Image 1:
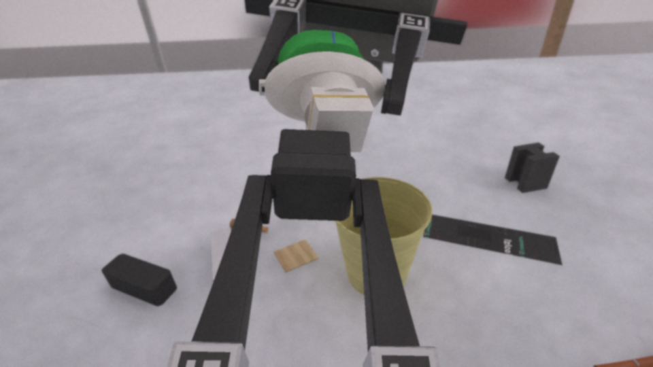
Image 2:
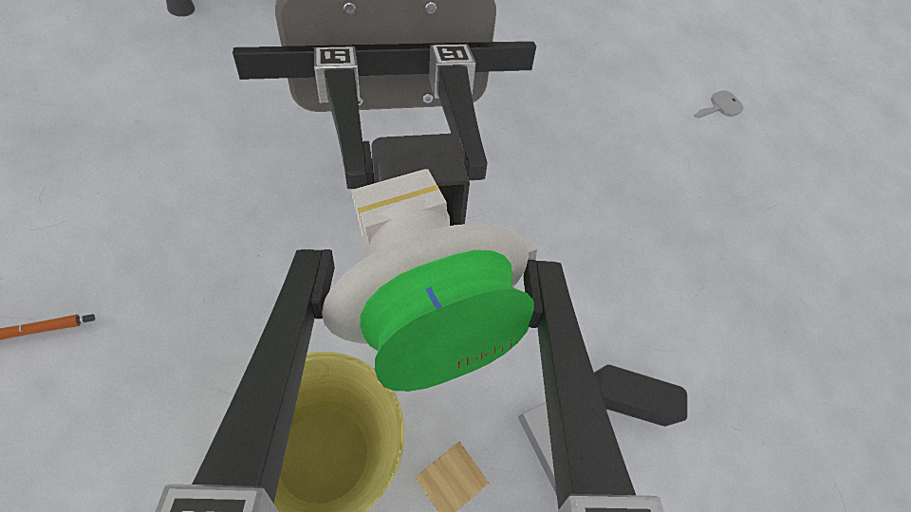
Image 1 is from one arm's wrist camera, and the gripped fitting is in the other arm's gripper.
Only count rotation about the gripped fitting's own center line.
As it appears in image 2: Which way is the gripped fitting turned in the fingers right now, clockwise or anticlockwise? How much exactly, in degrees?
5° anticlockwise
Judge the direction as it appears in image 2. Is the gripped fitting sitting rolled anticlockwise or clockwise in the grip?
Anticlockwise
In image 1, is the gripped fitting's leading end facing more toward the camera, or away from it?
Toward
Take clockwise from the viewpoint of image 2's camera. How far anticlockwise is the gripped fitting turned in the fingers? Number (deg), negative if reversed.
5
